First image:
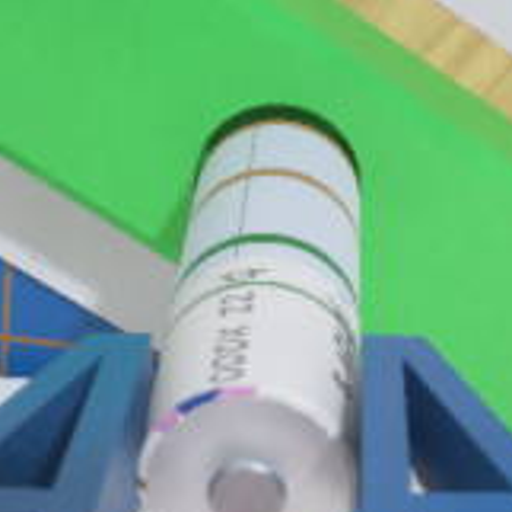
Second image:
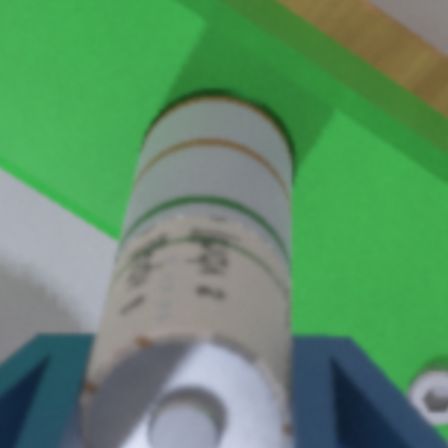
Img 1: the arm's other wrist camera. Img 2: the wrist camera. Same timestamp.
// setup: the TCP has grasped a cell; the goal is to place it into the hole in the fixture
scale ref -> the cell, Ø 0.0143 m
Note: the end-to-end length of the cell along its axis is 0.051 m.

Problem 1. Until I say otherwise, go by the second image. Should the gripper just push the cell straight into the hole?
Yes. It's lined up and straight, so guide it straight in.
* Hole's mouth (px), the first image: (277, 184)
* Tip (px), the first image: (278, 196)
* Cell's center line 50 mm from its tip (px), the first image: (247, 488)
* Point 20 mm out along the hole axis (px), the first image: (267, 276)
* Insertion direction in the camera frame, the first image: [0.00, -0.44, 0.90]
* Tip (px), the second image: (215, 168)
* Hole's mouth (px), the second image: (218, 163)
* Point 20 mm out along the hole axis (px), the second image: (209, 244)
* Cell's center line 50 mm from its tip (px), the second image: (185, 427)
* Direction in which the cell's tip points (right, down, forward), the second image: [0.01, -0.43, 0.90]
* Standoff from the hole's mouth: 2 mm
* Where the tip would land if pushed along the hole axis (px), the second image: (216, 160)
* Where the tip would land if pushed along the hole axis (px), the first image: (279, 187)

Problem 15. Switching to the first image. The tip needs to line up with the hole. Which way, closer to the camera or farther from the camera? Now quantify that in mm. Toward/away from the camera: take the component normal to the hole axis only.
0 mm

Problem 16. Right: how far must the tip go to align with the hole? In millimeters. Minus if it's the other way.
0
